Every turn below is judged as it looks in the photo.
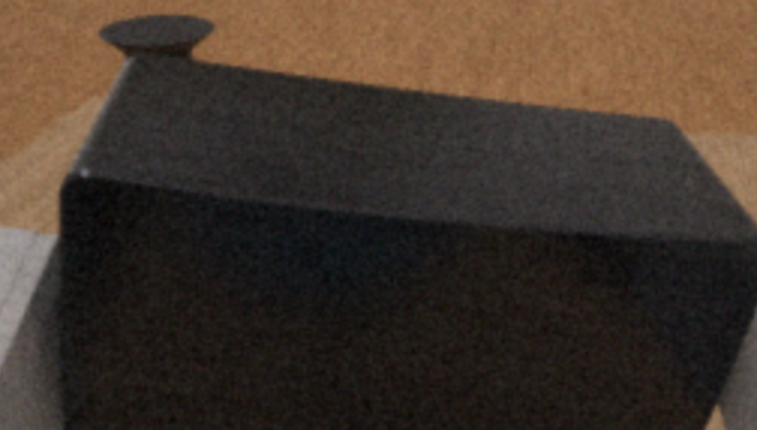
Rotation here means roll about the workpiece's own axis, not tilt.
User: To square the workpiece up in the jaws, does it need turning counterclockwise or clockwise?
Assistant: Counterclockwise
